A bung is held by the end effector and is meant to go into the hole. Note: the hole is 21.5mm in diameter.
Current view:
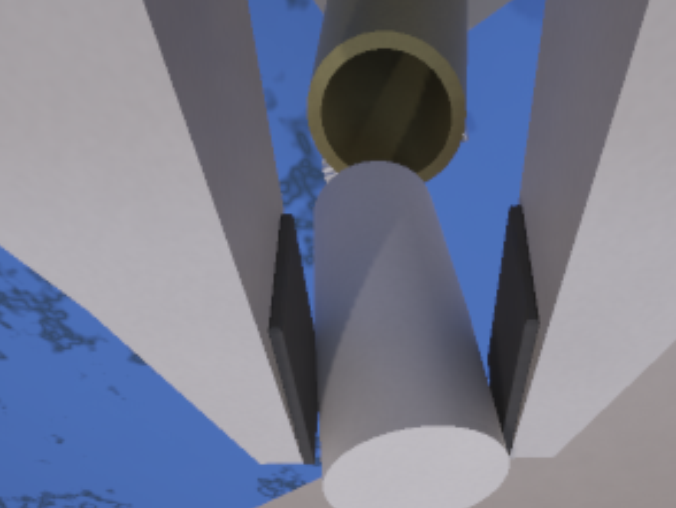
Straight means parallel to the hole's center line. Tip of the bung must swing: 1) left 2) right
2
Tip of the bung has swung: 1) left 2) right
1
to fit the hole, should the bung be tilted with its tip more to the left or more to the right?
right
